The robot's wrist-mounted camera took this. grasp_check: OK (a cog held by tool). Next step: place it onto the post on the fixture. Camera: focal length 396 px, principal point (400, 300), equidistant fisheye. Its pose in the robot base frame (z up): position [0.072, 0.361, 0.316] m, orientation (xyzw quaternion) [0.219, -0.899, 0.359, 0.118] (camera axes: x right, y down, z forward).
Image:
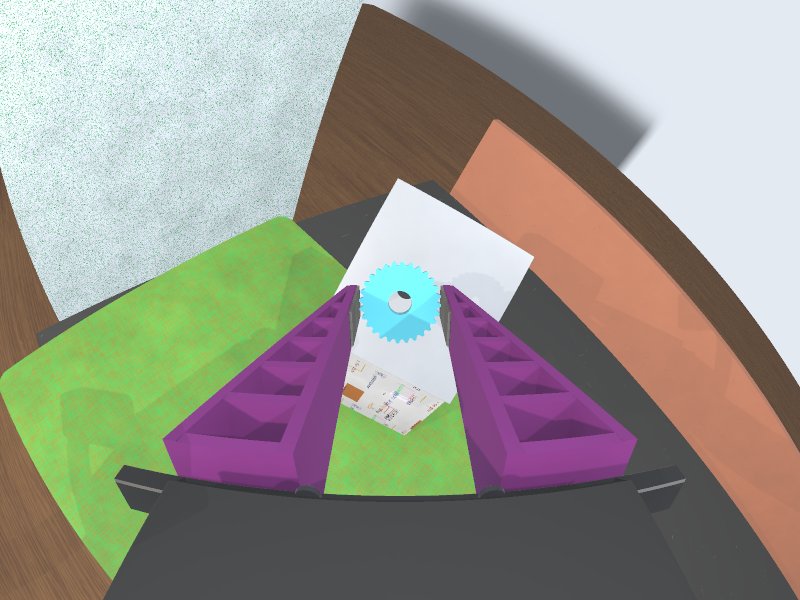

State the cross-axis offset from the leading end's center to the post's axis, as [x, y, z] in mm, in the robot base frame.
[-1.6, -3.1, 3.7]
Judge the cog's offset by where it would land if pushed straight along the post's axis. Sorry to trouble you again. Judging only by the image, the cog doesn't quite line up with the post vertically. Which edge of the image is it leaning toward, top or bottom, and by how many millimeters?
Bottom, 3.4 mm
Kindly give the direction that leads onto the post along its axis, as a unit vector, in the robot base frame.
[0.00, -0.77, -0.64]
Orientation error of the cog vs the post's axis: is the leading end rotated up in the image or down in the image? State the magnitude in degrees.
0°
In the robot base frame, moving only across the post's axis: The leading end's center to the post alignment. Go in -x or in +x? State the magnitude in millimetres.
-x, 1.6 mm
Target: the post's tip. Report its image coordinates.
(406, 289)
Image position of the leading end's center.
(400, 301)
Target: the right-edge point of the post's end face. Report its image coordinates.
(416, 289)
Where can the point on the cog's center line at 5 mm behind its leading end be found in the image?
(400, 302)
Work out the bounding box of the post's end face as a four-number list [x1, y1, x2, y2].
[397, 279, 416, 299]
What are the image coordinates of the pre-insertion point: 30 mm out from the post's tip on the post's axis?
(408, 294)
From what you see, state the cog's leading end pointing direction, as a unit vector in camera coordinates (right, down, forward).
[0.00, -0.11, 0.99]
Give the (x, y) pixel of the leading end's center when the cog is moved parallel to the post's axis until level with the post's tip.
(400, 295)
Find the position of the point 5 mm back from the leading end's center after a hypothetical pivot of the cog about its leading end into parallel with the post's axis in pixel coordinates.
(400, 302)
